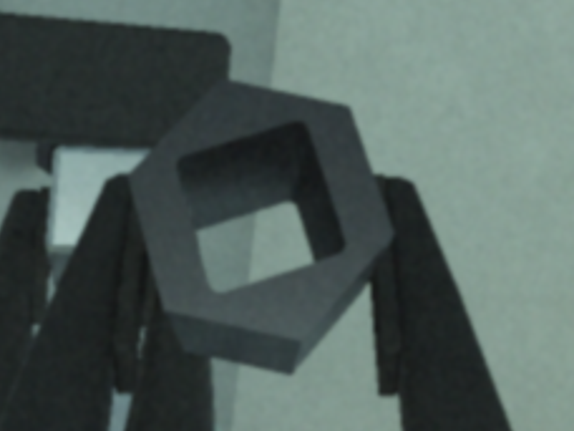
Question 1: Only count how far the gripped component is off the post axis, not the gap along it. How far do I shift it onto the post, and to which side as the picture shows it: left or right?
19 mm to the left
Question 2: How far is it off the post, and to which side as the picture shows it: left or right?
19 mm to the right
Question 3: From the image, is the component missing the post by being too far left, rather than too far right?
No
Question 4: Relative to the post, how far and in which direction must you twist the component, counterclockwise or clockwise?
Twist it 19° clockwise.
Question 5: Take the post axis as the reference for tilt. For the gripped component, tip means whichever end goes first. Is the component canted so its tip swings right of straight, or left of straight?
Right
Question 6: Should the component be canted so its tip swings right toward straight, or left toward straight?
Left
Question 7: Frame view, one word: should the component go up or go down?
up
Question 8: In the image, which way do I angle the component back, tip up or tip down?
Tip up
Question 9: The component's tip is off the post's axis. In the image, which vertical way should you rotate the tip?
Up
